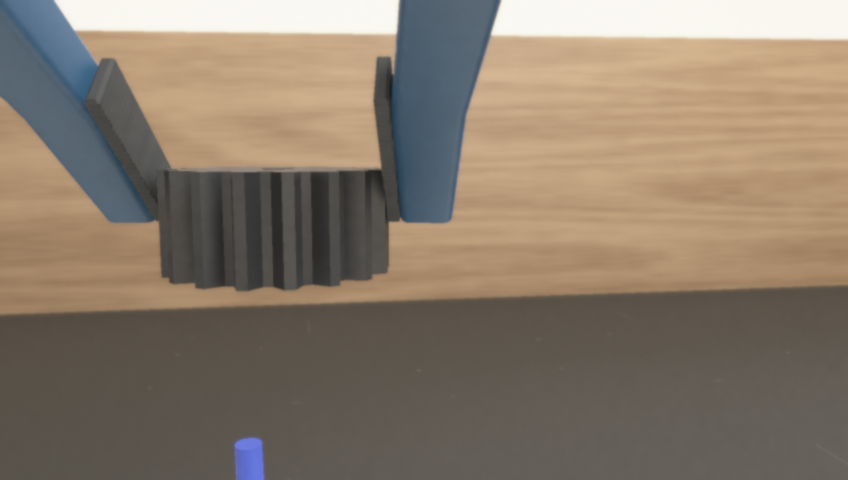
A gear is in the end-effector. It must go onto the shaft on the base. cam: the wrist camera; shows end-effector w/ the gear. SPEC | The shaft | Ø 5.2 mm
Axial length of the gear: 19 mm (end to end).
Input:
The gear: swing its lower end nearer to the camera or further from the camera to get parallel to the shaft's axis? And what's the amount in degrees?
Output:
Further, 2°
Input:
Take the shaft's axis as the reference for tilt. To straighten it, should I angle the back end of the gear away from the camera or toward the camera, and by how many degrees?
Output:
Toward the camera, 2 degrees
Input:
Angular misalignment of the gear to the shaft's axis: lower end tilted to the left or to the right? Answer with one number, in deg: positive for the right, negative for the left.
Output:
-1
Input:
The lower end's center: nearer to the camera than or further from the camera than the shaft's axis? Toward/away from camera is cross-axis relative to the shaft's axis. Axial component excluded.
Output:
Nearer
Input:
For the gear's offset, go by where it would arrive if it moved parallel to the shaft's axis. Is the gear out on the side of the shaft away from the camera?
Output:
No
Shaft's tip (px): (248, 443)
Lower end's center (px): (278, 269)
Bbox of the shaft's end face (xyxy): [234, 438, 261, 449]
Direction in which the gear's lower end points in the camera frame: [0.00, 0.99, 0.12]
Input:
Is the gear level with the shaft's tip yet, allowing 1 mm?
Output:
No
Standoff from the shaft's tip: 34.8 mm
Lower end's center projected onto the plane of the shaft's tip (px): (285, 444)
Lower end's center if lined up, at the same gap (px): (240, 269)
